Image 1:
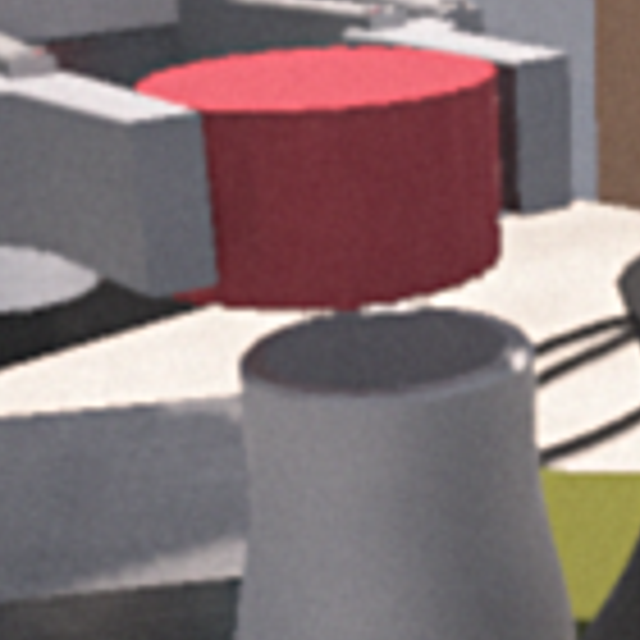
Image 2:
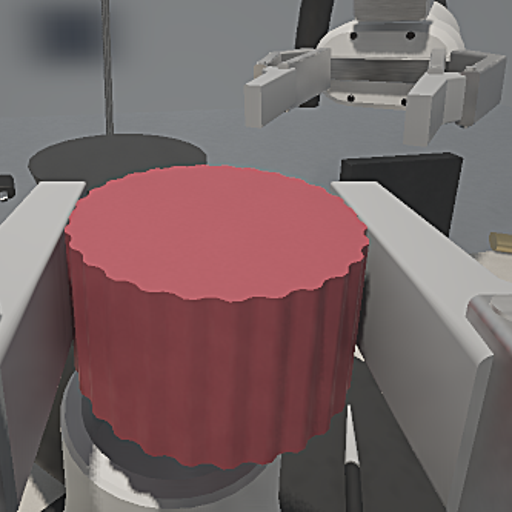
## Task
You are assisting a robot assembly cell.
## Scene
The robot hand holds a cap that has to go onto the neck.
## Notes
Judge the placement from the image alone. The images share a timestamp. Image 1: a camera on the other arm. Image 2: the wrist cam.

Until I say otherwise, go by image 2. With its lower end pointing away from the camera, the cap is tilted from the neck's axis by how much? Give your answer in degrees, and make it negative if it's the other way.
0.0
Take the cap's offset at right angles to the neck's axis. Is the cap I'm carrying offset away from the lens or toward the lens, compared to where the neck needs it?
It's offset toward the lens.
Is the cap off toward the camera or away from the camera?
toward the camera
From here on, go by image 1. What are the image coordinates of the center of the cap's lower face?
(330, 262)
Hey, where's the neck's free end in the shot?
(386, 347)
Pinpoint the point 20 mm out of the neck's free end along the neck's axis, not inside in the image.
(377, 216)
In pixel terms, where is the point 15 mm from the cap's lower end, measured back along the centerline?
(322, 160)
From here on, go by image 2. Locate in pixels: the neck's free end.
(172, 392)
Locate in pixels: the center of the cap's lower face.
(210, 342)
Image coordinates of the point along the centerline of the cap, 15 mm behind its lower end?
(211, 273)
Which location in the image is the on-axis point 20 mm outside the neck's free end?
(172, 307)
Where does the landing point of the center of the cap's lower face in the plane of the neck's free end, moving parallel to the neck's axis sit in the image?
(208, 401)
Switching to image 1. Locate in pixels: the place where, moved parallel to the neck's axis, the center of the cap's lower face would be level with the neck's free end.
(337, 353)
